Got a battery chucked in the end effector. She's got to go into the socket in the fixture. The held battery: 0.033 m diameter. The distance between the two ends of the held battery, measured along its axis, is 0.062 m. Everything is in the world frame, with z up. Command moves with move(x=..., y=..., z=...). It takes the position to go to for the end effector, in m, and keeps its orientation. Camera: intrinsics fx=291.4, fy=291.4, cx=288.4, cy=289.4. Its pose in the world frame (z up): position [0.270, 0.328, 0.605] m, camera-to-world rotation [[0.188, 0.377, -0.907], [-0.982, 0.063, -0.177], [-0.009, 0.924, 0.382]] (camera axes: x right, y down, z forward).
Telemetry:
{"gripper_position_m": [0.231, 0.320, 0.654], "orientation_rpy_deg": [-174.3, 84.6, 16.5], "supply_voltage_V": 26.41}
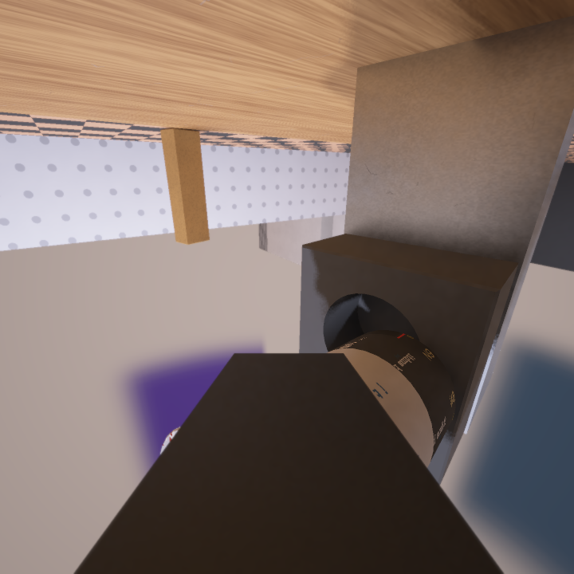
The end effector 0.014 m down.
move(x=0.231, y=0.320, z=0.640)
